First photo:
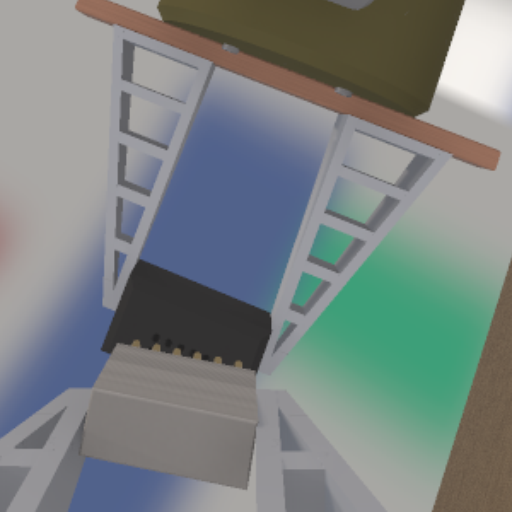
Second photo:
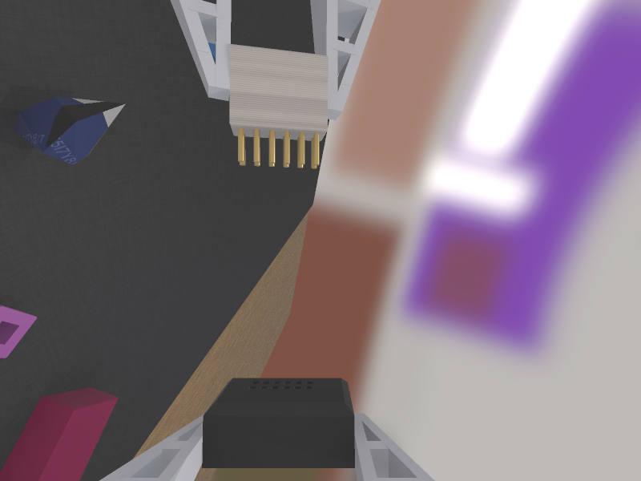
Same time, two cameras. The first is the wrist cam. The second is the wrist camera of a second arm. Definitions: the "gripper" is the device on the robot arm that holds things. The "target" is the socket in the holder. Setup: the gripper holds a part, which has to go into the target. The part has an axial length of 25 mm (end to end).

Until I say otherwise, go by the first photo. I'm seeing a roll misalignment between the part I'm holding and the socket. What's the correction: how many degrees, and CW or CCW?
11° CW
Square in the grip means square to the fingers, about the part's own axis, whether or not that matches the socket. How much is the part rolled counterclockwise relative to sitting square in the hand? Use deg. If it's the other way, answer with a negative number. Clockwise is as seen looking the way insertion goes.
-10
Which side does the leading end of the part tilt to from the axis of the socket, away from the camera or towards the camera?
Away
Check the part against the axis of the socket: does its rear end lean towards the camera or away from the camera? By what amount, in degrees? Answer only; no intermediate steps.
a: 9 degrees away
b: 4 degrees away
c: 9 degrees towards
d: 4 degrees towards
d
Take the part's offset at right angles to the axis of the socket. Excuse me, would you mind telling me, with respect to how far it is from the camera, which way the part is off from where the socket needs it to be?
Too near the camera
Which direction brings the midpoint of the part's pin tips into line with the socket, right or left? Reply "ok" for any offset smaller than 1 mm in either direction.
ok
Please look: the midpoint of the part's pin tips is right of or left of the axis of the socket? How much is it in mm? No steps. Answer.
Right, 1 mm
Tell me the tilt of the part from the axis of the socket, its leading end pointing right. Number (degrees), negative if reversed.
0
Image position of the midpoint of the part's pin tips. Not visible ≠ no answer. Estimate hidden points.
(185, 365)
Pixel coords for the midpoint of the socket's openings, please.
(184, 357)
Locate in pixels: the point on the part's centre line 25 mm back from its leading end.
(168, 439)
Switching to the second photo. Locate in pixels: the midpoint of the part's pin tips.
(279, 164)
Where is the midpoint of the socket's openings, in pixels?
(281, 384)
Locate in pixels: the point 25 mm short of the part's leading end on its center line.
(279, 59)
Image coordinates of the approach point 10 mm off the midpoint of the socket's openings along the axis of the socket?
(281, 352)
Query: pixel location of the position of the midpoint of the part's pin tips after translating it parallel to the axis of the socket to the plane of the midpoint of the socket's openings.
(277, 433)
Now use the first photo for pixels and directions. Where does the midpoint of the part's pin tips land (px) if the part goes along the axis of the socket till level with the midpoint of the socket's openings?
(211, 259)
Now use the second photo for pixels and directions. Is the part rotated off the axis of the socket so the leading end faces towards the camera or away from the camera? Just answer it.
Away
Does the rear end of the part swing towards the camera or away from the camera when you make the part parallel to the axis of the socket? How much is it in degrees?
Away, 4 degrees
